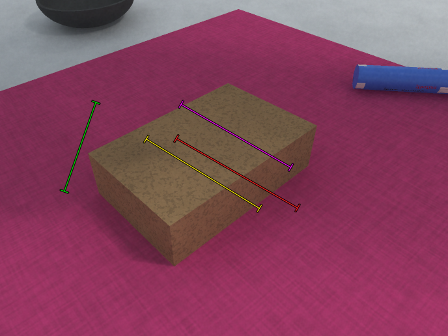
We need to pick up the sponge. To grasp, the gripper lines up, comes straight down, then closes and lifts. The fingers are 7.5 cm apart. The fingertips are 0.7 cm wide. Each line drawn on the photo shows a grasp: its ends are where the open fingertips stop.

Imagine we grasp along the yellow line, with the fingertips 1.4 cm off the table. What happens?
It's held firmly, and lifts cleanly.
